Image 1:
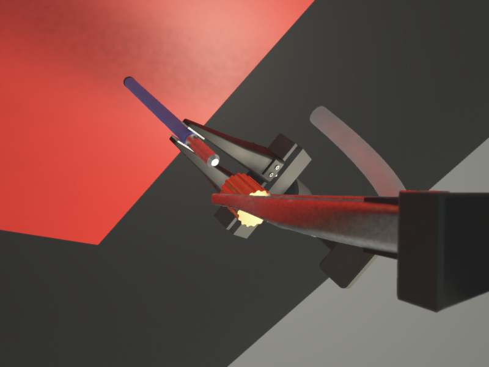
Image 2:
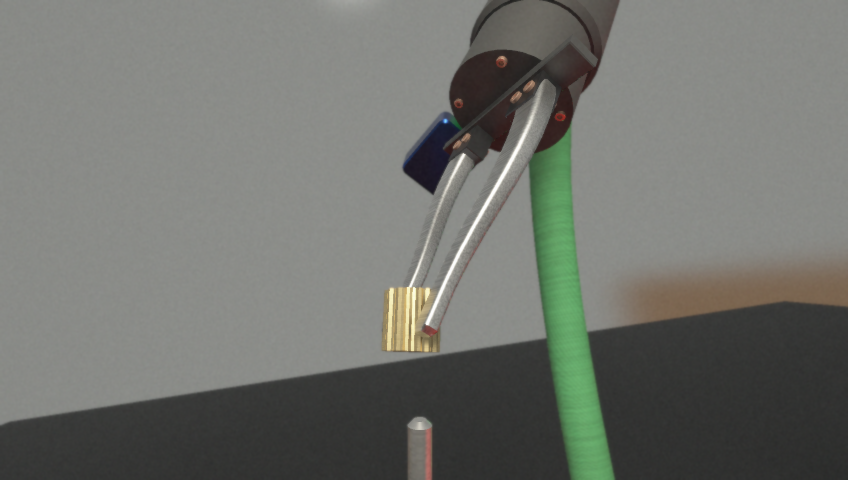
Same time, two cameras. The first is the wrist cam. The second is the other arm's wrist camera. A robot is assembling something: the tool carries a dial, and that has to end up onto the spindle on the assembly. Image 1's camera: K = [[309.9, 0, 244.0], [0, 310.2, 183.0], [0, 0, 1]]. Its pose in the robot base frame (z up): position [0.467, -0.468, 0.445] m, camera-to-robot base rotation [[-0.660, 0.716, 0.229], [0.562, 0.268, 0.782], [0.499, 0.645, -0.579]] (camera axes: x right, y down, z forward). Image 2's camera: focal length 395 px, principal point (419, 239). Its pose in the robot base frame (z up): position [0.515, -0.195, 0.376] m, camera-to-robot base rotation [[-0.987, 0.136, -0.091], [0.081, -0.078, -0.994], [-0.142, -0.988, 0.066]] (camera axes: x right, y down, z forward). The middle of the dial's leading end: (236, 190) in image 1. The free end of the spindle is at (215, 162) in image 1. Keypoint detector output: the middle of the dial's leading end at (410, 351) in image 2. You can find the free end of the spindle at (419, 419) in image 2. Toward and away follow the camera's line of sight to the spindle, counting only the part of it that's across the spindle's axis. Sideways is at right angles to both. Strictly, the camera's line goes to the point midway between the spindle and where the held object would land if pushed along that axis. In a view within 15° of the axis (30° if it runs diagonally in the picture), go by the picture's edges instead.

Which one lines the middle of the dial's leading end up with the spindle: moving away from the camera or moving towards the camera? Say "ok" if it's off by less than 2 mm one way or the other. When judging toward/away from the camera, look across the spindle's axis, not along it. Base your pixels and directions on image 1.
towards
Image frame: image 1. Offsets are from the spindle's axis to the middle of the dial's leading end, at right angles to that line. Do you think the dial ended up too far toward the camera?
No
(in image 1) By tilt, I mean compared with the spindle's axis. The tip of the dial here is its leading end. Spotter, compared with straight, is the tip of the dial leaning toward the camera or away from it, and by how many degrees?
Away from the camera, 13°
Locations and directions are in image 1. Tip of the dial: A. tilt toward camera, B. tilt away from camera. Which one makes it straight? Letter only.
A
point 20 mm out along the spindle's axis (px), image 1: (234, 180)
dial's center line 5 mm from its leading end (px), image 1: (241, 194)
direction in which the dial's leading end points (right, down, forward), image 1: [-0.47, -0.43, 0.77]
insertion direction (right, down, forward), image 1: [-0.59, -0.54, 0.61]
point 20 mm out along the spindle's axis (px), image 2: (419, 361)
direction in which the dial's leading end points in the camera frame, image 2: [-0.02, 0.95, -0.30]
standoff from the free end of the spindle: 23.8 mm
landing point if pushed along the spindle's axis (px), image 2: (410, 421)
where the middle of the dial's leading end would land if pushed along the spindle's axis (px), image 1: (213, 168)
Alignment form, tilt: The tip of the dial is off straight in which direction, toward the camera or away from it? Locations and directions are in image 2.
The tip is off straight by 13° toward the camera.
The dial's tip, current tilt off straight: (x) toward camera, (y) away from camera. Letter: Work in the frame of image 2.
x
